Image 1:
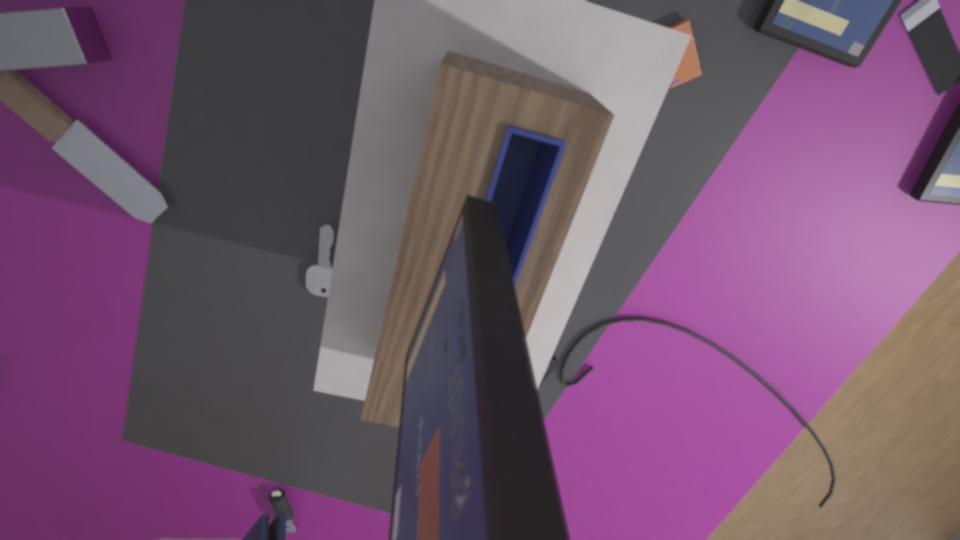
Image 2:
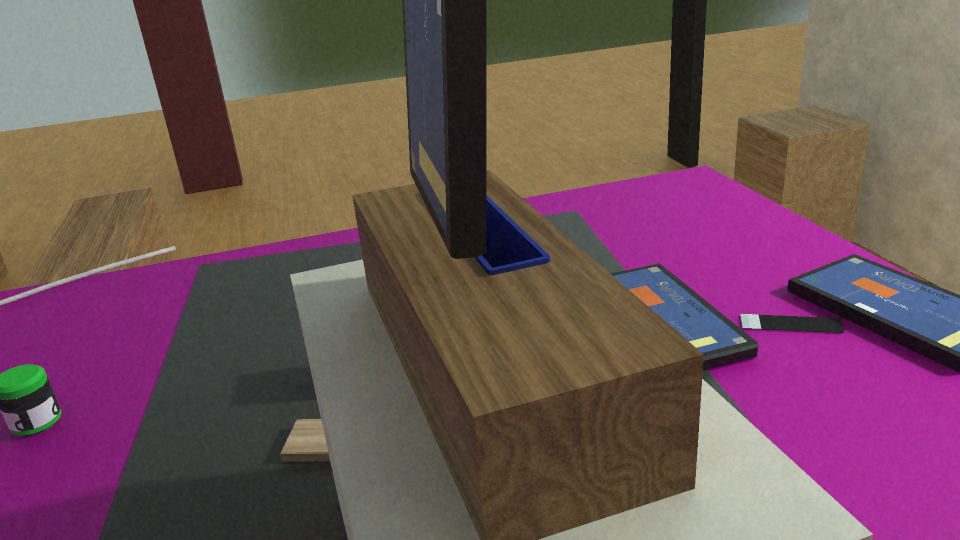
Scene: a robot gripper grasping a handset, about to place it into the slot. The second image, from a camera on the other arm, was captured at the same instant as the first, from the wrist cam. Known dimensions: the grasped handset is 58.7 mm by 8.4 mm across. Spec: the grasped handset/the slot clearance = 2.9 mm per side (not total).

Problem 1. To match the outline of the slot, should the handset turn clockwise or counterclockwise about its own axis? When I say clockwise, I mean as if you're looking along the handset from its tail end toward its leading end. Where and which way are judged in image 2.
counterclockwise

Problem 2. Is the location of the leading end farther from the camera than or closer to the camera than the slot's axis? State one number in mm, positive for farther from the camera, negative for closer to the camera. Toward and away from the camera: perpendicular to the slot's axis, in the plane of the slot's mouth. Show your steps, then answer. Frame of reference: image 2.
Image 2: leading end at [443, 213], slot at [478, 219]
Image 1: leading end at [447, 283], slot at [502, 241]
Let g be the gap along the axis, d the offset away from image 2's camera, and s the offset to the right in image 2
s ≈ -9.5 mm
In image 2 it looks 2.3 mm out along the axis: 0.92 g + 0.38 d + 0.01 s = 2.3
In image 1 it looks 10.7 mm out along the axis: 0.43 g - 0.72 d + 0.55 s = 10.7
Solving: g = 9.4 mm, d = -16.5 mm
Answer: -16.5

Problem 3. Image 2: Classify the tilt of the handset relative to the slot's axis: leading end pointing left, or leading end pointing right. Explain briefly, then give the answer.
Leading end at [443, 213]
50 mm back along its center line: [438, 17]
If it were straight, that would be at [422, 17]
The difference has a component of 15.8 px right
At about 4.23 px/mm, that's 15.8 / 4.23 = 3.7 mm
Its tail end leans asin(3.7 / 50) = 4° that way, so its leading end points left
Answer: left
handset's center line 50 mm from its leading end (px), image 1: [448, 412]
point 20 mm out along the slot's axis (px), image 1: [505, 273]
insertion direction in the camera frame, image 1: [0.00, -0.48, 0.88]
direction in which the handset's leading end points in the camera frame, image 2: [0.00, 0.89, 0.45]
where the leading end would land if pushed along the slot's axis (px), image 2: [447, 245]
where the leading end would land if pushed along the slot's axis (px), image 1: [448, 268]
